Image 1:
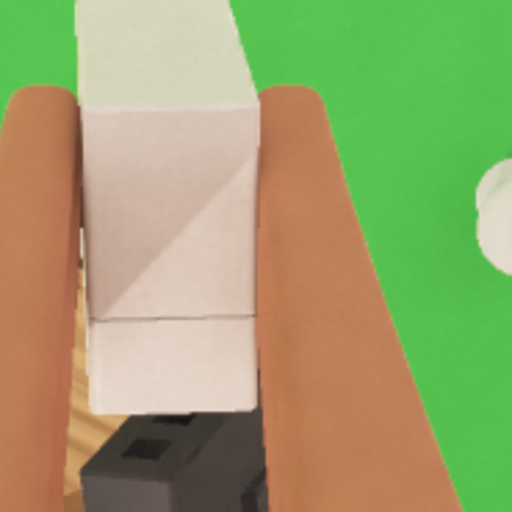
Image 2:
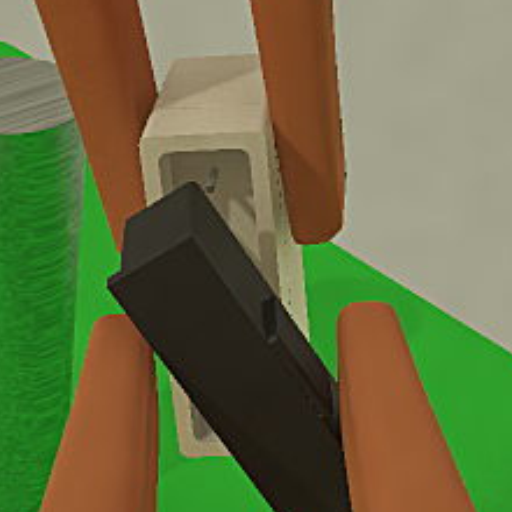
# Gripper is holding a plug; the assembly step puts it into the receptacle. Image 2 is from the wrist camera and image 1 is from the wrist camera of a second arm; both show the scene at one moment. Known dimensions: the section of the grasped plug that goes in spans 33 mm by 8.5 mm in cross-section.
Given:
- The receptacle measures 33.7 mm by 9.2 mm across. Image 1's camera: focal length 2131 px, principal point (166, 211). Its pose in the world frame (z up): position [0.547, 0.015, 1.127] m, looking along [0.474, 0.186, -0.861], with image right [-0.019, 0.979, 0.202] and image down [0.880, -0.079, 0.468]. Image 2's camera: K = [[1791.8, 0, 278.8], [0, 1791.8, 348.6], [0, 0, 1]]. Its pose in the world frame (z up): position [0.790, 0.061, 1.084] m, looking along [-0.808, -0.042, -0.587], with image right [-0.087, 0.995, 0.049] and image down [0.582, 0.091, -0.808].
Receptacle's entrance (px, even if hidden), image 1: (161, 313)
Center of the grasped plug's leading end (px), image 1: (205, 383)
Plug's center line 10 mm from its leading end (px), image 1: (219, 488)
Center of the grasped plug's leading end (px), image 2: (249, 328)
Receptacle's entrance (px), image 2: (220, 302)
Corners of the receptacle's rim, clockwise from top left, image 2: (156, 152), (248, 147), (279, 440), (194, 443)
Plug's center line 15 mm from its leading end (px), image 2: (253, 399)
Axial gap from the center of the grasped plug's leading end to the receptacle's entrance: 6.4 mm
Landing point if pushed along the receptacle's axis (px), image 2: (255, 299)
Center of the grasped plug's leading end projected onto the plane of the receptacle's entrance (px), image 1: (205, 312)

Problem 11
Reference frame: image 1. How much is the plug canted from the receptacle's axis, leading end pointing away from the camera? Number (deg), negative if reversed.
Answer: 1

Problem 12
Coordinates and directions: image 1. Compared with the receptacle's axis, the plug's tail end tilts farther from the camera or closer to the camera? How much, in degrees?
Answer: Closer, 1°

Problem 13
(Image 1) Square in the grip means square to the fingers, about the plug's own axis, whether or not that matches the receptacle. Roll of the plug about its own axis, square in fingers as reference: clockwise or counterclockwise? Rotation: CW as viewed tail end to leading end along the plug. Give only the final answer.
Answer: Counterclockwise

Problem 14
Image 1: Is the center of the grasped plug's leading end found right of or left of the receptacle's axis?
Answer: Right

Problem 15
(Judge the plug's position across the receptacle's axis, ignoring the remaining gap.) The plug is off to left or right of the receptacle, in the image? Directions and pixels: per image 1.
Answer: Right

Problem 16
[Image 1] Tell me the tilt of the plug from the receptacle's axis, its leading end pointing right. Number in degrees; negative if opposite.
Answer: -7

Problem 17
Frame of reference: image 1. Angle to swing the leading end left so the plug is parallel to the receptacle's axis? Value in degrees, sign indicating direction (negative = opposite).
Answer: -7

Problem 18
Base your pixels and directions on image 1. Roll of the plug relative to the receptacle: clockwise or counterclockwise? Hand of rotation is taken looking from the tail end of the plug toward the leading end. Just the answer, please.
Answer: Counterclockwise

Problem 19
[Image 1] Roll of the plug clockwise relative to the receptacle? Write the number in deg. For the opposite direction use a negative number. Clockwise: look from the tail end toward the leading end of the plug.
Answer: -27
